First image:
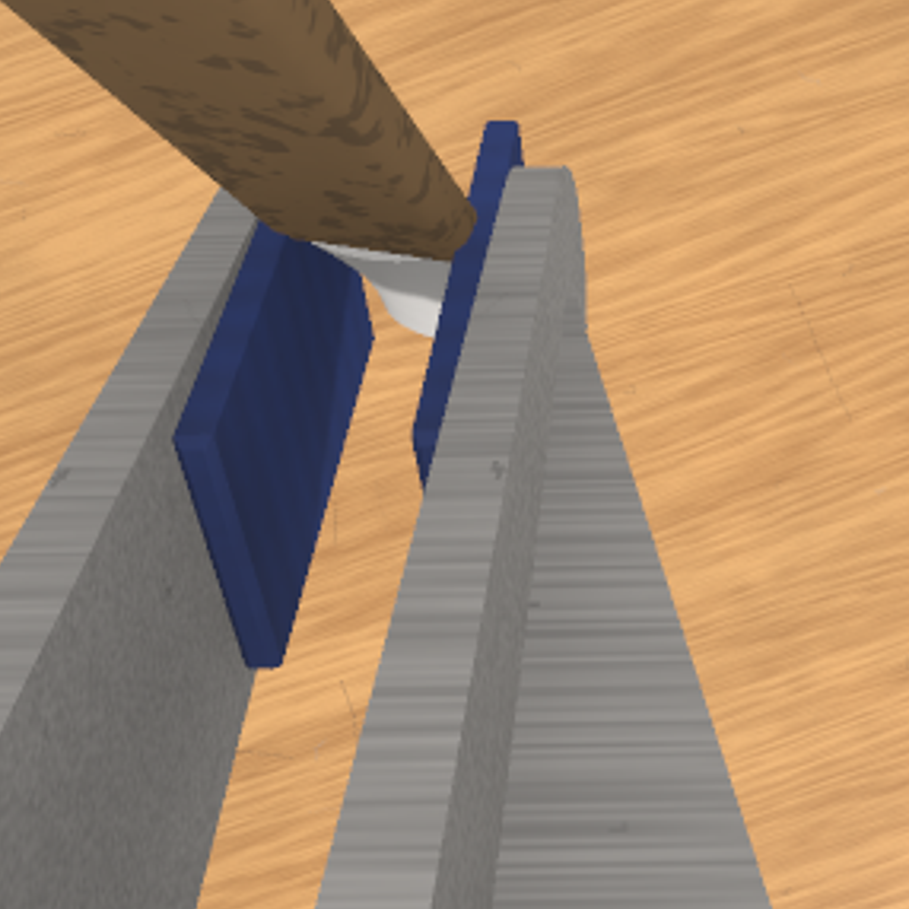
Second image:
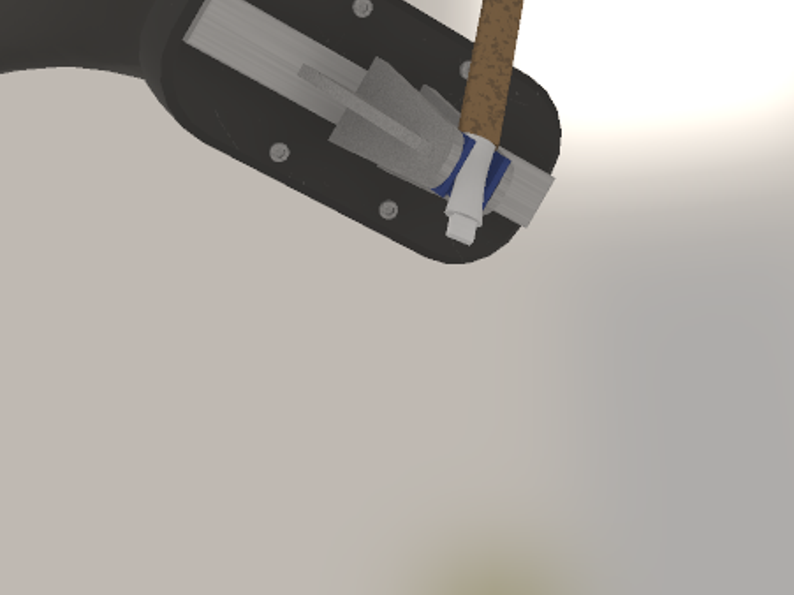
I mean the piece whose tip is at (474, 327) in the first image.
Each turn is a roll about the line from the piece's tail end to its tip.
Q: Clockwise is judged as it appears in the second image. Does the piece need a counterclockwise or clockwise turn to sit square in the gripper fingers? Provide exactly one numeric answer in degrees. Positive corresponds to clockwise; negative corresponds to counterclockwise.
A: 9.8
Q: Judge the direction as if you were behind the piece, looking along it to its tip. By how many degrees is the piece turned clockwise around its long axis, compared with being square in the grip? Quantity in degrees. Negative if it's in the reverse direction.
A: 9.8
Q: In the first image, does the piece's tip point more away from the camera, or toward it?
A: Away
